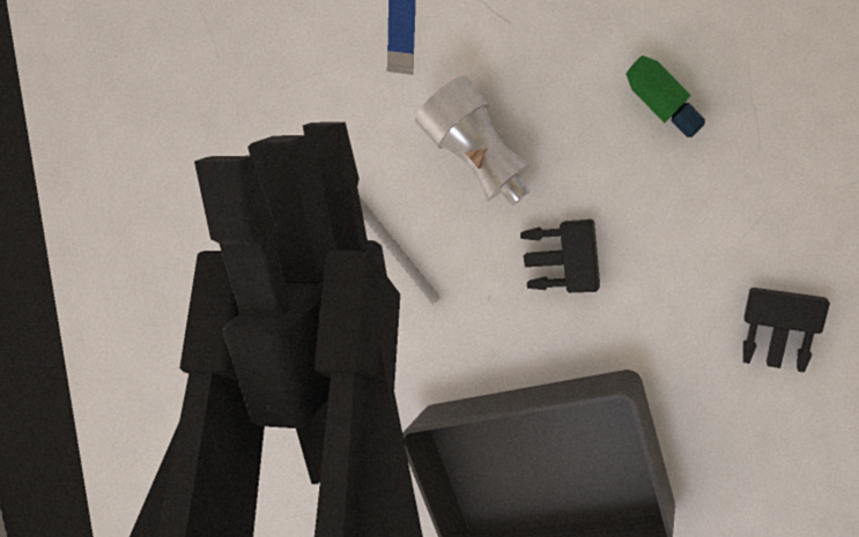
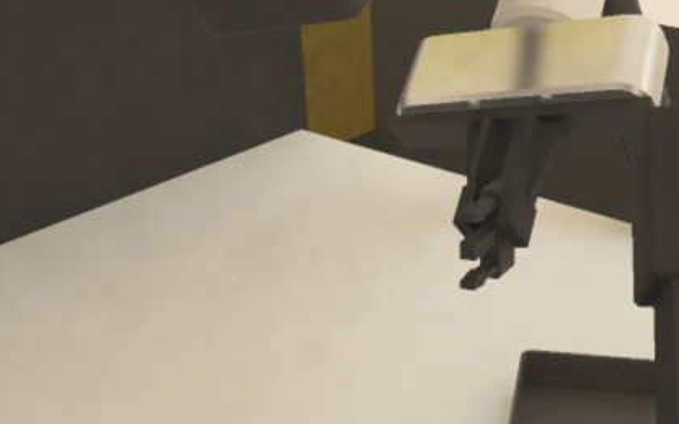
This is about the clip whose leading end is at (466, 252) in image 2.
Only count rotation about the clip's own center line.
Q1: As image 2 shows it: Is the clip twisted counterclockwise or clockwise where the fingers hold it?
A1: clockwise
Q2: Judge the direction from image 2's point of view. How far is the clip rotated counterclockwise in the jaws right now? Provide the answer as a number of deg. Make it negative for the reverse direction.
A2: -9
